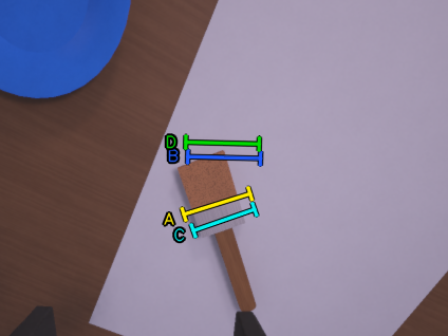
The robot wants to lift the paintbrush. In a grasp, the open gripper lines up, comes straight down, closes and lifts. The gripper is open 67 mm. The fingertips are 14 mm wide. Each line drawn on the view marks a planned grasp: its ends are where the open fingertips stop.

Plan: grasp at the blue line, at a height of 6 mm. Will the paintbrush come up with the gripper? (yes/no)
no
